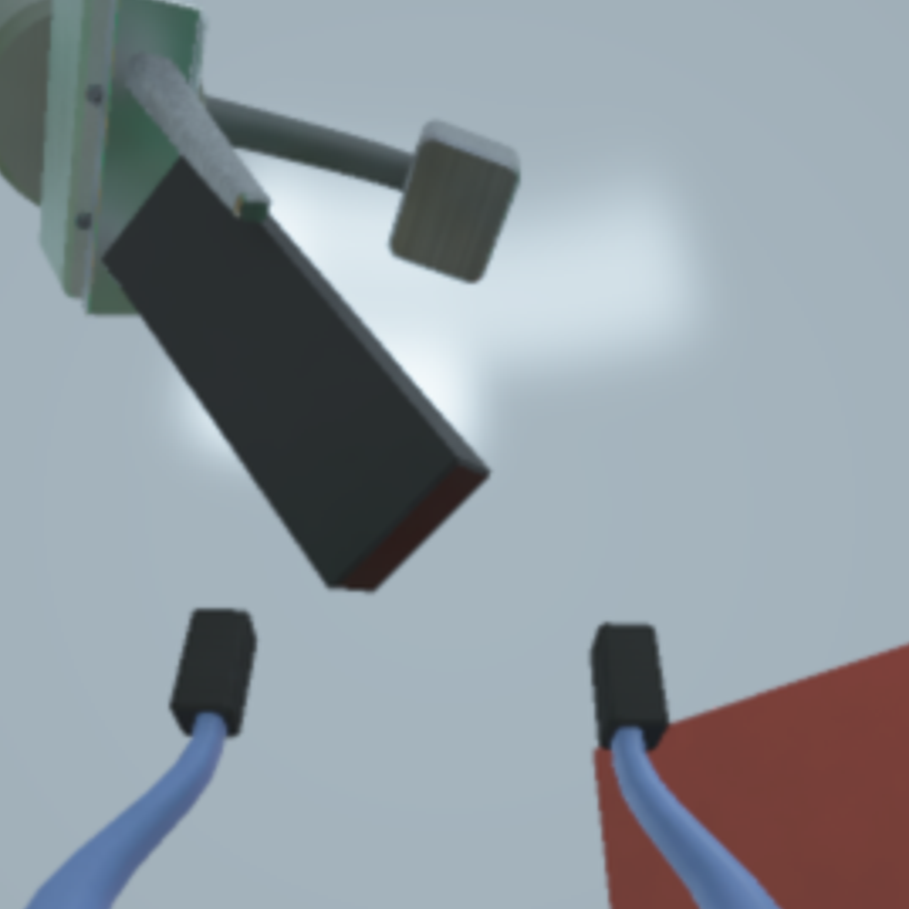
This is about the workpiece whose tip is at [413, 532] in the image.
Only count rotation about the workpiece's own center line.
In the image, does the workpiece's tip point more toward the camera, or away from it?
Toward

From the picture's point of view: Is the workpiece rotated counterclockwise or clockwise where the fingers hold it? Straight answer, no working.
Clockwise

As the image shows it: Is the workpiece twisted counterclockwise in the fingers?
No
